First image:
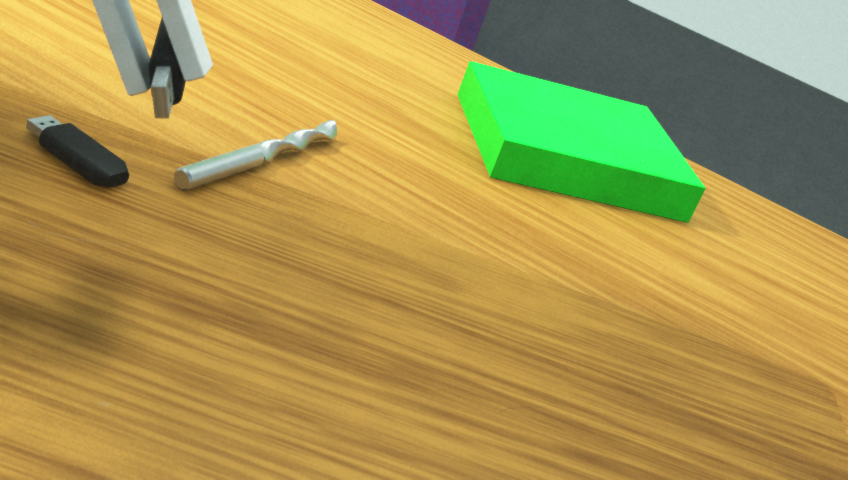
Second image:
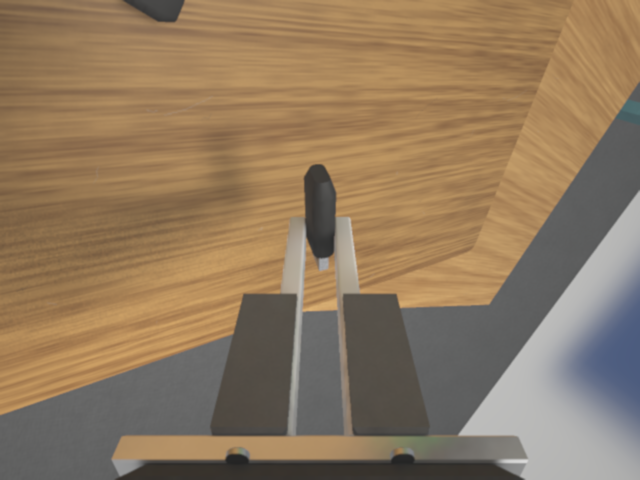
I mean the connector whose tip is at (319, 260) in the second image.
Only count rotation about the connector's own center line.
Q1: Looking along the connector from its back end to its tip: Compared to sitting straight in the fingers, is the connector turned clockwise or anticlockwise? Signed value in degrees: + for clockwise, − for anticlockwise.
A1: -18
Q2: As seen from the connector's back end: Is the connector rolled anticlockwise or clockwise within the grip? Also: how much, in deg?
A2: anticlockwise, 18 degrees
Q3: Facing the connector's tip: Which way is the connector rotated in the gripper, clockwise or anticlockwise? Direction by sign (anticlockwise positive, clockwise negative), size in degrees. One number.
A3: -18
